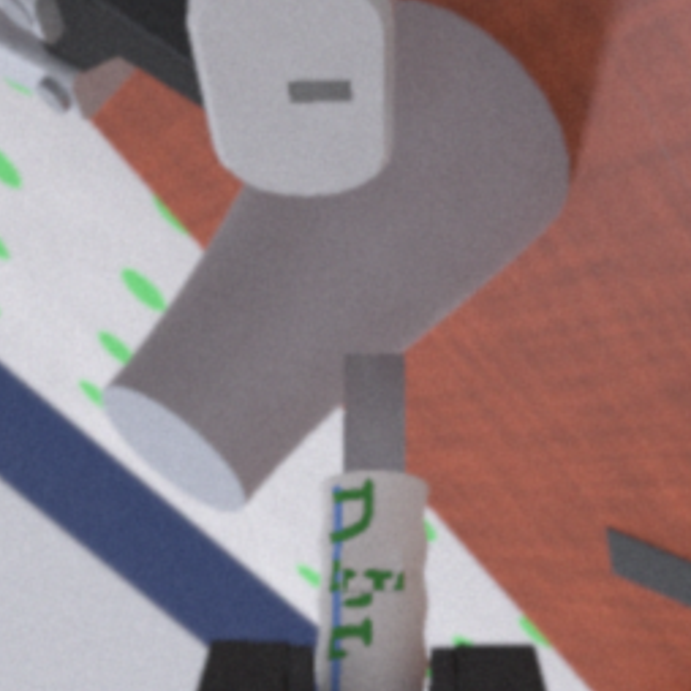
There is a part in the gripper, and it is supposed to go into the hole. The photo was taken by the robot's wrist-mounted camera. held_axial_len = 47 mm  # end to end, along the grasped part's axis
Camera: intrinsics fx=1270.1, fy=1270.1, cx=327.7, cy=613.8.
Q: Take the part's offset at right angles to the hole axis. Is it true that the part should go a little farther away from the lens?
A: Yes
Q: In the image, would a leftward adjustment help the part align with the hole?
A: Yes
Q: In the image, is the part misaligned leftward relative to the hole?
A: No
